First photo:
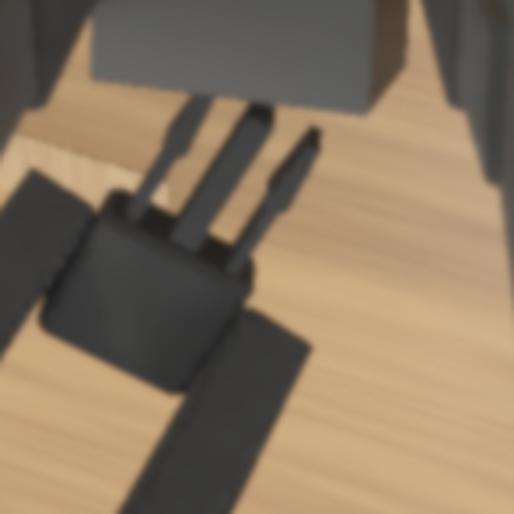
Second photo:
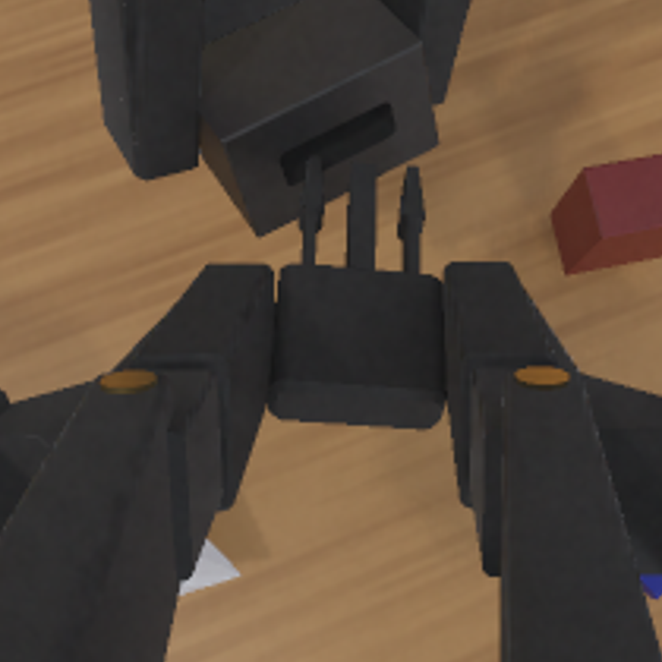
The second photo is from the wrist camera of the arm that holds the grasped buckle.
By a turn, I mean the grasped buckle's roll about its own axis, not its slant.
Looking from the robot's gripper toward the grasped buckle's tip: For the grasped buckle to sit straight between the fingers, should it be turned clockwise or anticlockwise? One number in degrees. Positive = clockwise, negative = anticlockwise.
-9
